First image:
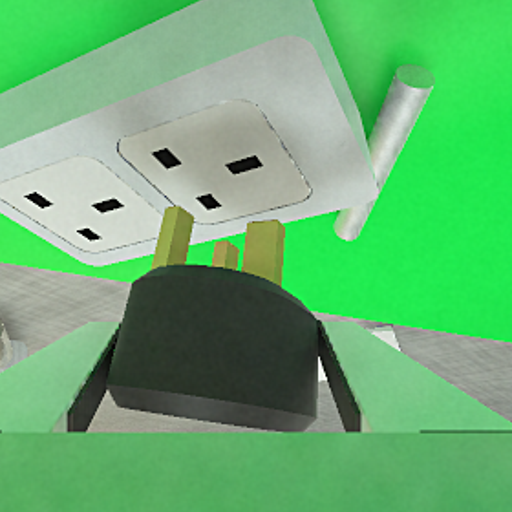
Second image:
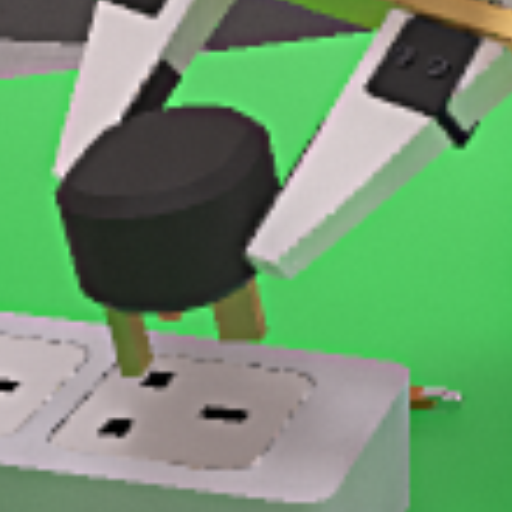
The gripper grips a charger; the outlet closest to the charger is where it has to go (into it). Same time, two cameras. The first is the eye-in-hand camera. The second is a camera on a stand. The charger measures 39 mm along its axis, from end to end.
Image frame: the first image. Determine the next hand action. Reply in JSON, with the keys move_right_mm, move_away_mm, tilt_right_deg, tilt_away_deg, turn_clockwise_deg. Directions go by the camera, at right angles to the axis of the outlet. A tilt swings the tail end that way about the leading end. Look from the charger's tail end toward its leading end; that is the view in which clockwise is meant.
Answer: {"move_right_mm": -5.6, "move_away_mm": 0.5, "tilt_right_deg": 5, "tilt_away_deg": -9, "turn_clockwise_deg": 2}
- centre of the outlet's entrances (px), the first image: (219, 172)
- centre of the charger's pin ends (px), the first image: (238, 225)
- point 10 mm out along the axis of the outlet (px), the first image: (216, 204)
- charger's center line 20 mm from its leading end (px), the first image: (226, 314)
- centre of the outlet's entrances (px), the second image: (186, 409)
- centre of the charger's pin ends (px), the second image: (205, 340)
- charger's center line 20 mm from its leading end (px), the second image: (182, 243)
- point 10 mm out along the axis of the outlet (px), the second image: (184, 361)
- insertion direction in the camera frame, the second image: [-0.08, 0.89, 0.45]
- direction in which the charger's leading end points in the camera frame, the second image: [0.09, 0.85, 0.51]
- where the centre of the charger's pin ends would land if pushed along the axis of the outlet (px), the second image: (208, 417)
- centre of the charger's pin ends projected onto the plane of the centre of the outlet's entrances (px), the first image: (239, 172)
